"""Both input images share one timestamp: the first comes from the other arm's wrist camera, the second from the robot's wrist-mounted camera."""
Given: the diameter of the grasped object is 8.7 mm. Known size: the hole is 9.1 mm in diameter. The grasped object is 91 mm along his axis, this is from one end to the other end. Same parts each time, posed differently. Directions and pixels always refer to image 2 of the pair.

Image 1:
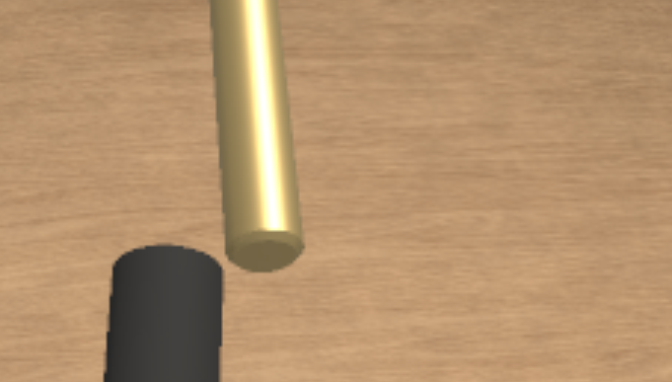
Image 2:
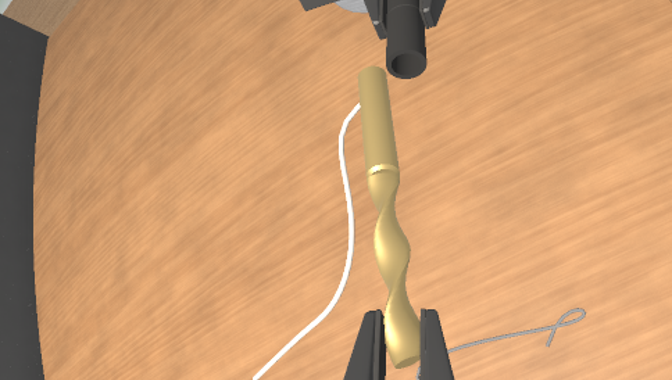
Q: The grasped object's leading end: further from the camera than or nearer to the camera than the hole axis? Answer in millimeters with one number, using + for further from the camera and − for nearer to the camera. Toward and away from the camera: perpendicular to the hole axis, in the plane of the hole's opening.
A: +2.7
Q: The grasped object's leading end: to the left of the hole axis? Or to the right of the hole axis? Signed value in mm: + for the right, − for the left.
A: -10.3
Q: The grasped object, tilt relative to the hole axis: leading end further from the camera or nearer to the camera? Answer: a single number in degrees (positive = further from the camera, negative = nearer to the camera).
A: +1.3
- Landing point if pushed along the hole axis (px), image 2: (372, 71)

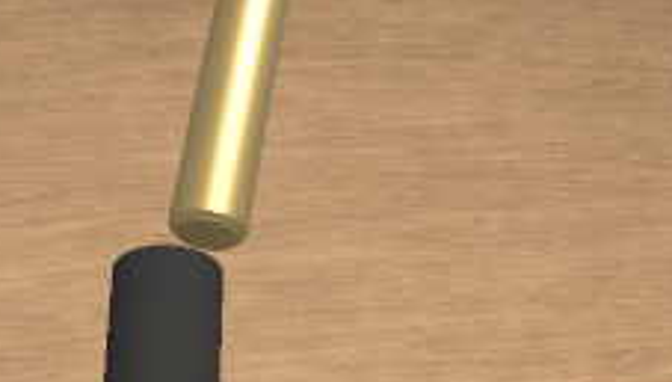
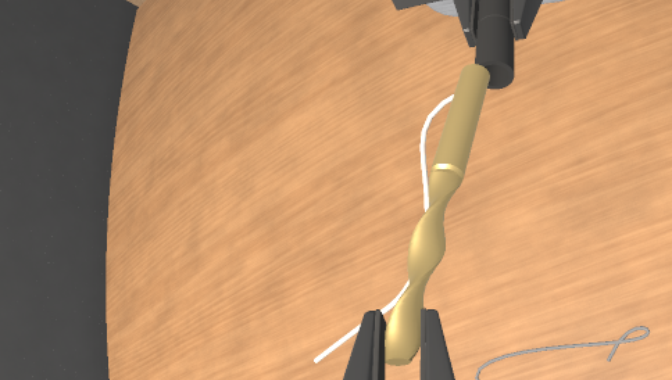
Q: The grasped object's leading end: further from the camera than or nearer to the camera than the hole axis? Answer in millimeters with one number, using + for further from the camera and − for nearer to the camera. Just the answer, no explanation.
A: -2.6
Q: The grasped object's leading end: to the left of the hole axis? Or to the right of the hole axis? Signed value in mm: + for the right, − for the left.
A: -5.4
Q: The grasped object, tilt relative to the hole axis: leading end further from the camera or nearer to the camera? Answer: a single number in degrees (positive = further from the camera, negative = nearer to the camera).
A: +0.8
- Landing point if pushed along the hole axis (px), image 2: (476, 68)

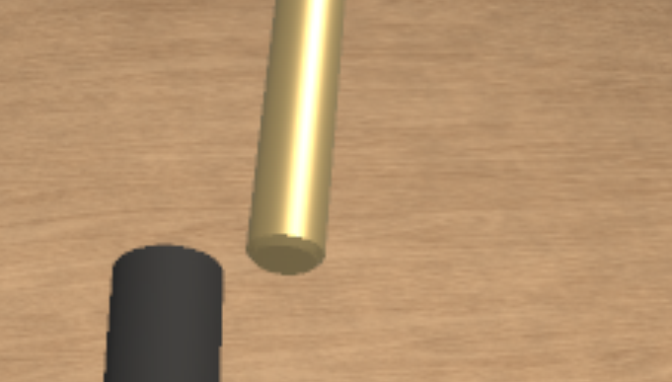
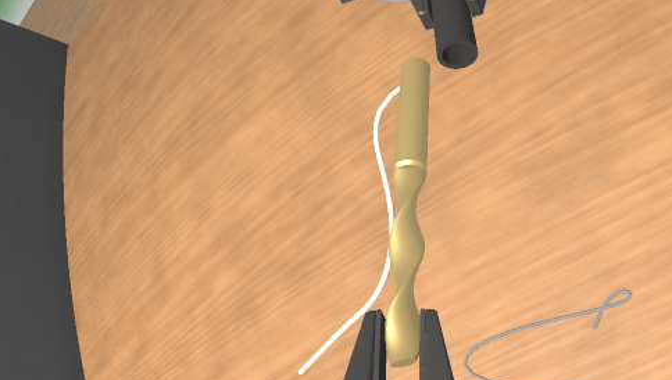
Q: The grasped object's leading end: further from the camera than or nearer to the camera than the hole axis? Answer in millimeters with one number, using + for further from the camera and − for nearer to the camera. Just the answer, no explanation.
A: +2.2
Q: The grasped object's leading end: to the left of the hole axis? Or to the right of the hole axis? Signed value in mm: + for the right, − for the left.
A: -12.6
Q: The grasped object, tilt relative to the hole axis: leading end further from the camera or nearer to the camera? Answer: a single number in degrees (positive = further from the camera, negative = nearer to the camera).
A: +1.0
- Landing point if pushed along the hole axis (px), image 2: (415, 64)
